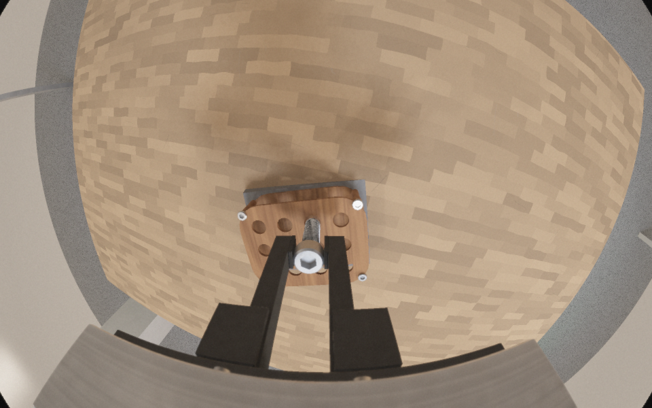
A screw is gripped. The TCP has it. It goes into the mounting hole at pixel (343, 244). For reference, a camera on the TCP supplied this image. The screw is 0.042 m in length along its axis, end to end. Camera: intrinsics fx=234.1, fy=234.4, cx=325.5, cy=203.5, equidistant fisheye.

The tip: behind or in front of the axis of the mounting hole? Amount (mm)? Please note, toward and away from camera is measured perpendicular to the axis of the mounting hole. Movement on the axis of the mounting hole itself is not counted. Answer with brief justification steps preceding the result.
Tip at (312, 224), mounting hole at (343, 244)
Gap along the axis ≈ 1.2 mm
Pushed straight in, it lands at (312, 223)
Its miss has a component of 18.7 px toward the viewer
Scale that way ≈ 1.32 px/mm
Offset = 18.7 / 1.32 = 14.2 mm
Answer: in front, 14.2 mm

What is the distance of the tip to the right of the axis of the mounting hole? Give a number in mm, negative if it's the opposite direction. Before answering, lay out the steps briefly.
Tip at (312, 224), mounting hole at (343, 244)
Gap along the axis ≈ 1.2 mm
Pushed straight in, it lands at (312, 223)
Its miss has a component of 32.3 px to the left
Scale that way ≈ 1.51 px/mm
Offset = 32.3 / 1.51 = 21.4 mm
Answer: -21.4

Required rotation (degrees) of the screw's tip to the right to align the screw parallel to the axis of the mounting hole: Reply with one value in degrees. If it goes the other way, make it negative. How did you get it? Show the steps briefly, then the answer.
Tip at (312, 224)
30 mm back along its center line: (309, 249)
If it were straight, that would be at (307, 249)
The difference has a component of 2.7 px to the right
At about 1.87 px/mm, that's 2.7 / 1.87 = 1.4 mm
Its back end leans asin(1.4 / 30) = 3° that way, so its tip points to the left
Answer: 3

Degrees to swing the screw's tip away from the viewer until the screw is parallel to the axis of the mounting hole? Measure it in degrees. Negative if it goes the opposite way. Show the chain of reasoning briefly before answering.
If it were straight, the screw would be seen about 27° from end-on
It's seen about 26° from end-on
Its back end leans 27 - 26 = 1° toward the viewer, so its tip points away from the viewer
Answer: -1

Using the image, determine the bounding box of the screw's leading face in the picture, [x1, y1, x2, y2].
[305, 217, 320, 231]

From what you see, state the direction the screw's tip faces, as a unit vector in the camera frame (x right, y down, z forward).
[0.00, -0.36, 0.93]

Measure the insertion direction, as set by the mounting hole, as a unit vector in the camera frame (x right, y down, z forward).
[0.05, -0.36, 0.93]

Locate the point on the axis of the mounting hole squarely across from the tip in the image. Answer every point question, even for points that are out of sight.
(343, 245)
